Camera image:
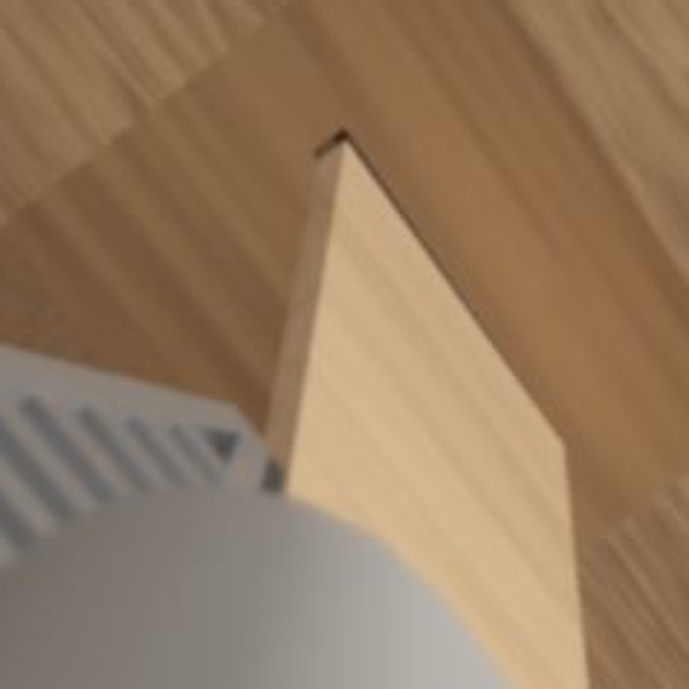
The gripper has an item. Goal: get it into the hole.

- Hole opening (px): (443, 303)
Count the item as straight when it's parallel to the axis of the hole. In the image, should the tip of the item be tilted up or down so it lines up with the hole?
down
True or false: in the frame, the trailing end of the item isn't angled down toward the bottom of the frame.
False
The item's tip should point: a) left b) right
a
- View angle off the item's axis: 20.8°
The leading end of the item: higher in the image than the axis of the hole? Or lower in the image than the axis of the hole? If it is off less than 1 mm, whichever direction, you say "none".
none
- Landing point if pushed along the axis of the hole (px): (442, 304)
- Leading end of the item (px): (447, 308)
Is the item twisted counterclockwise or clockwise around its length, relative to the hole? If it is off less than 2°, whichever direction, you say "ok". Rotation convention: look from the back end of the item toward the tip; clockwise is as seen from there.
ok
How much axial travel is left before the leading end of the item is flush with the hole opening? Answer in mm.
Unclear from nearly end-on: probably 2 to 23 mm. A side view would help.
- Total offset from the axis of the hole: 0.0 mm
